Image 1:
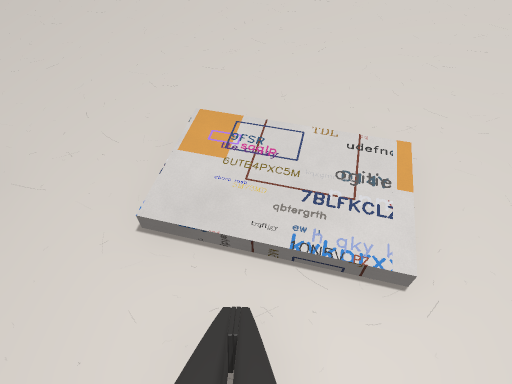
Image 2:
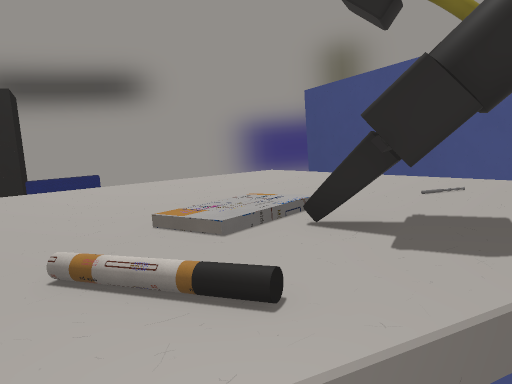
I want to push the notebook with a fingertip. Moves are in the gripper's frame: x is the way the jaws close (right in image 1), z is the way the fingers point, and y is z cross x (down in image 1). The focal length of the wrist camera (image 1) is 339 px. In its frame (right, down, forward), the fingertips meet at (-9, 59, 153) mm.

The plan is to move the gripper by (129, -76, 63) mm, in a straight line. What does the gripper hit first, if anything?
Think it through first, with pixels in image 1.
Path of the gripper's tip: (236, 323) to (463, 145)
Height above the table: 8 mm to 26 mm
After 54 mm, a finger hits the notebook at (334, 258).
Answer: The notebook
